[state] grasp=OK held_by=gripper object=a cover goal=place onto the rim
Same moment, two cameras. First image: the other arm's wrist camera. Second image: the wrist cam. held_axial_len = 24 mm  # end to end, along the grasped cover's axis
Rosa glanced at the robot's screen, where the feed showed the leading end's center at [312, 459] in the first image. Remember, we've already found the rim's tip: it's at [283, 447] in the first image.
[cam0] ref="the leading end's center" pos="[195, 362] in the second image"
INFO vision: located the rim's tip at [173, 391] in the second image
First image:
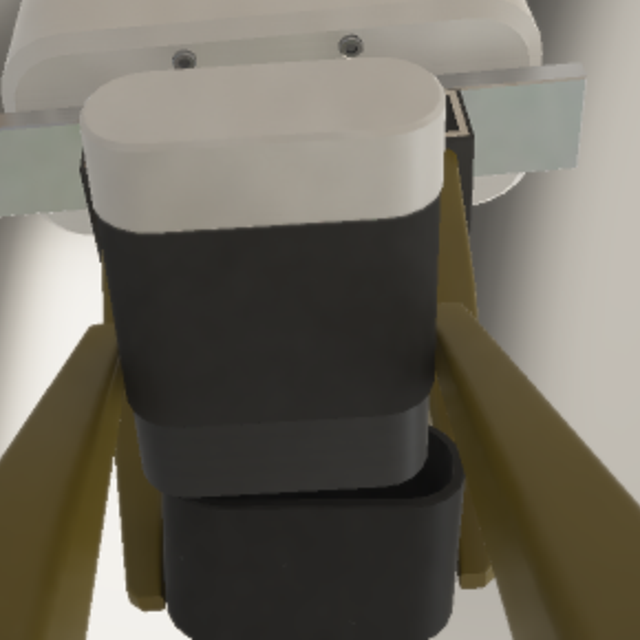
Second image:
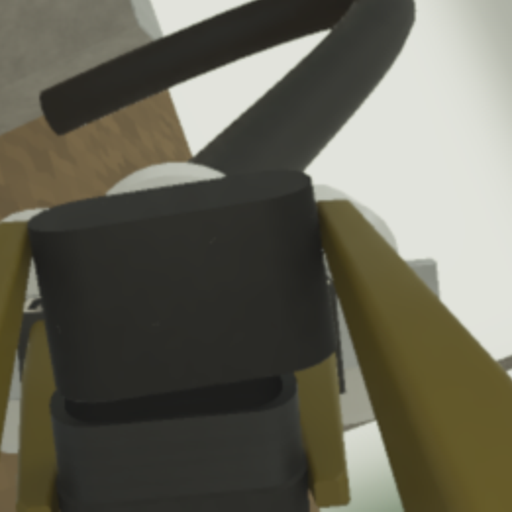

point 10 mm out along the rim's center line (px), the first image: [287, 498]
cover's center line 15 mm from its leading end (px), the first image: [309, 544]
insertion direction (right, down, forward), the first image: [-0.07, -0.84, -0.53]
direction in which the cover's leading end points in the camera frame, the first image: [0.00, -0.92, -0.39]
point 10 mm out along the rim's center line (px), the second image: [167, 330]
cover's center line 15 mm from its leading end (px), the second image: [179, 262]
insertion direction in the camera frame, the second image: [0.09, 0.97, 0.23]
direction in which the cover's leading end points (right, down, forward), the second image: [0.16, 0.98, 0.08]
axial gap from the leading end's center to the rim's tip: 6 mm
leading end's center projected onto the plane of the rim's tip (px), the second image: [199, 401]
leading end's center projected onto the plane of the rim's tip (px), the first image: [311, 426]

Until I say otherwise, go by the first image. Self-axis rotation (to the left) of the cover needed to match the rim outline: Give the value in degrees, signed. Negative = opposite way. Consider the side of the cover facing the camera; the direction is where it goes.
0

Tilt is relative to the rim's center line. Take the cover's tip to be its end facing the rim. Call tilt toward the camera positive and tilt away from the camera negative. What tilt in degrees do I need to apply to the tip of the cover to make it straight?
+9°

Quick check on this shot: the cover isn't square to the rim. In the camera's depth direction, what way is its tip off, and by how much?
Away from the camera, 9°

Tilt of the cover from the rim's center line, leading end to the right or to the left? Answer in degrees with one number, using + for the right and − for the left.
4

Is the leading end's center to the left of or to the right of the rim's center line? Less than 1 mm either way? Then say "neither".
right

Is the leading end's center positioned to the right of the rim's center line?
yes

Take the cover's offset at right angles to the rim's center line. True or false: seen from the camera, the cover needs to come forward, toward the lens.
True

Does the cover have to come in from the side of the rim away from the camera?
Yes

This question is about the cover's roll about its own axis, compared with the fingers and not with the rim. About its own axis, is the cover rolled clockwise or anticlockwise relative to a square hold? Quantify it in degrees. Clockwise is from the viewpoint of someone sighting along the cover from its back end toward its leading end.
0 degrees

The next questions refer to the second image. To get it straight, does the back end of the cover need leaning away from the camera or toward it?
Toward the camera
